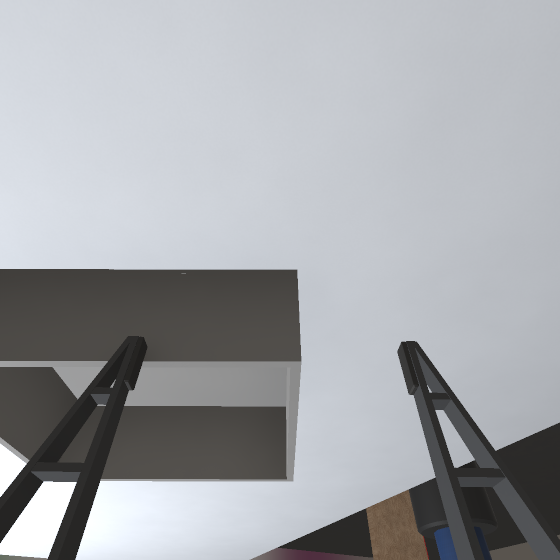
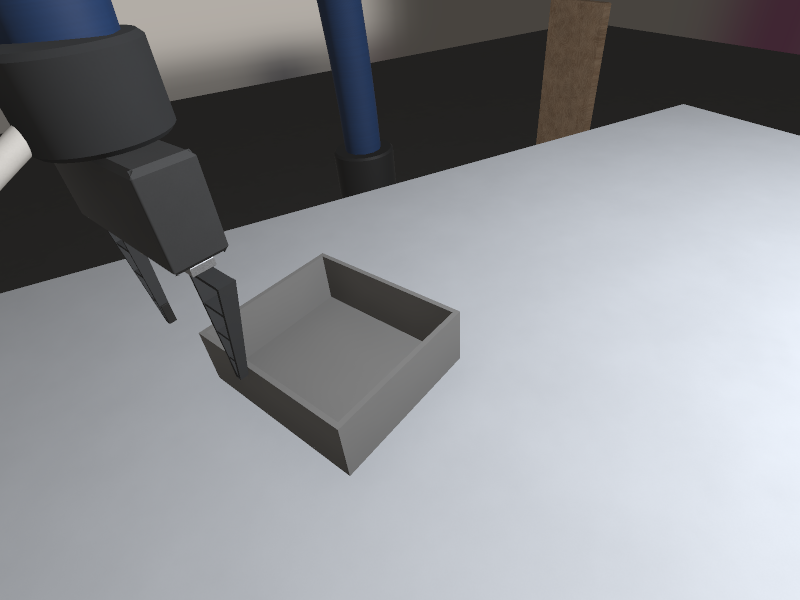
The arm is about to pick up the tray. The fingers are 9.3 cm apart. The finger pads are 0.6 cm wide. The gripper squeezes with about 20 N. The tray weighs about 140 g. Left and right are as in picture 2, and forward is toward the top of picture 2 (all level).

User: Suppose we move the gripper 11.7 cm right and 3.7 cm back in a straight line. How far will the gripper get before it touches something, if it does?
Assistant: About 0.4 cm
